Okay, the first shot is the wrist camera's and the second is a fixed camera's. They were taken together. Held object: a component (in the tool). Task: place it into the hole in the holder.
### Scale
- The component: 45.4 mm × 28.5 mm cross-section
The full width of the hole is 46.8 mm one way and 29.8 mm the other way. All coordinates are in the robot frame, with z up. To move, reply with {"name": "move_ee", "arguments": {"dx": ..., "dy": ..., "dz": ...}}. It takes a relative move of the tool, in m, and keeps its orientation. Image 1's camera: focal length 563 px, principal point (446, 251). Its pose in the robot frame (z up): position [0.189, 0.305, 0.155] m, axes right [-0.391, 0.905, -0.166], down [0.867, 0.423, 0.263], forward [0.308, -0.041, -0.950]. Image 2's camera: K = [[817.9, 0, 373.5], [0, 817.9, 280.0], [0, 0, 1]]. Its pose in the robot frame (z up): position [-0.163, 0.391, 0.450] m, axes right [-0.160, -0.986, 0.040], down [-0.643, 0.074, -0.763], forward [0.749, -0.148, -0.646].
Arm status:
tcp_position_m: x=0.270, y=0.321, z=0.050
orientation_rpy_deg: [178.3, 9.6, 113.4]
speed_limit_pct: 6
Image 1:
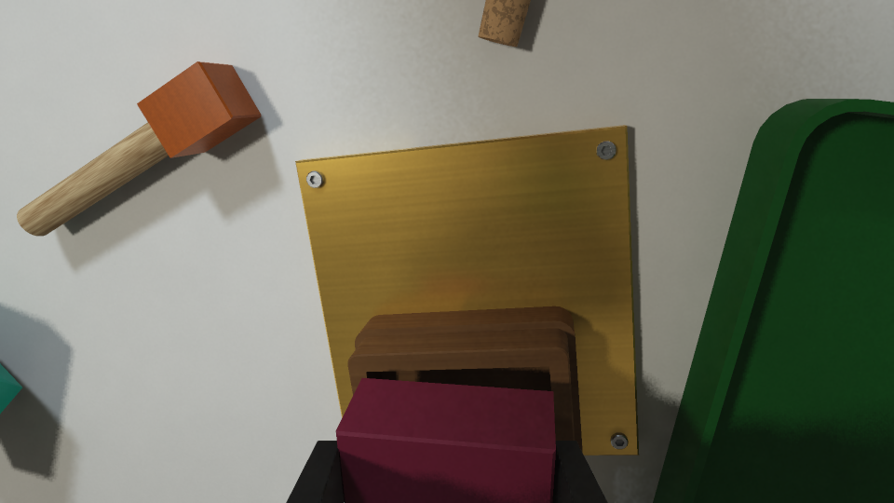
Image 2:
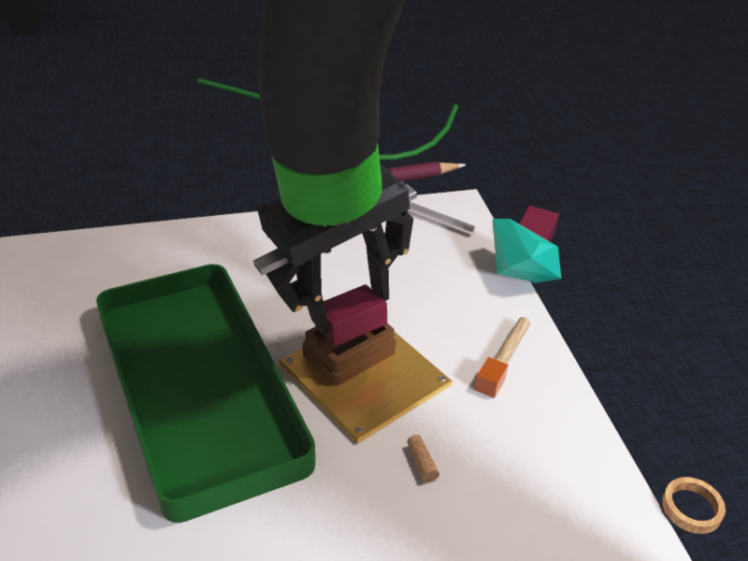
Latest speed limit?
6%

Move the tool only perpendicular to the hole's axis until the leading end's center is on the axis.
{"name": "move_ee", "arguments": {"dx": 0.001, "dy": 0.001, "dz": 0.000}}

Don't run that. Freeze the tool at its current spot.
{"name": "move_ee", "arguments": {"dx": 0.000, "dy": 0.000, "dz": 0.000}}
